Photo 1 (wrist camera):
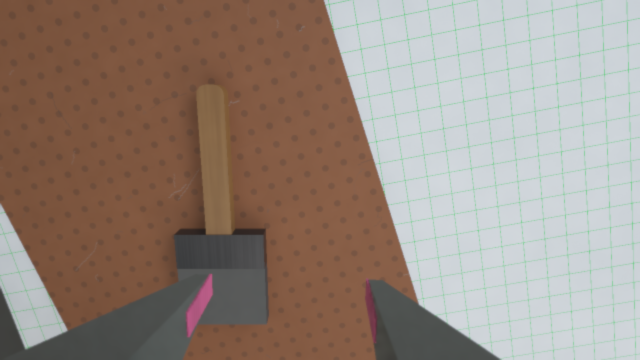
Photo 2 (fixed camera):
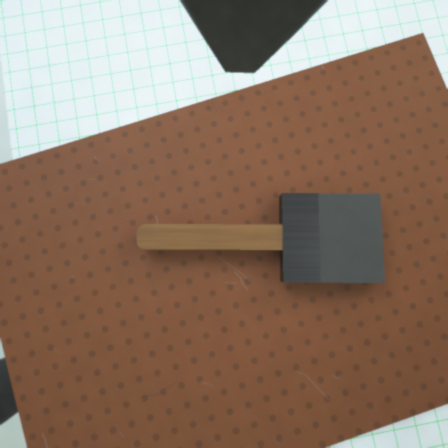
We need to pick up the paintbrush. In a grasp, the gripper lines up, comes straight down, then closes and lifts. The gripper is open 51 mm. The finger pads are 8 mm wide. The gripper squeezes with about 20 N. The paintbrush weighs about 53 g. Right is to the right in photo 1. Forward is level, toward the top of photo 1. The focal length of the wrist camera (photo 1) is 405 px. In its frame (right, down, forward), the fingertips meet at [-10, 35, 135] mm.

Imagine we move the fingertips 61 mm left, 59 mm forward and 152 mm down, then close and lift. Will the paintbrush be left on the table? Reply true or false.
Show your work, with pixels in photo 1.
Open fingertips: [177, 94] and [253, 96]
Their height above the table: 6 mm
Way in: clear.
The fingers overlap it by 6 mm from their tips.
Width at the pads: 17 mm
Once gripped, the pads press on it head-on.
Weight: about 53 g
Center of mass: [221, 239], 102 mm horizontally from the middle of where it's gripped
The pads can hold that.
Answer: false
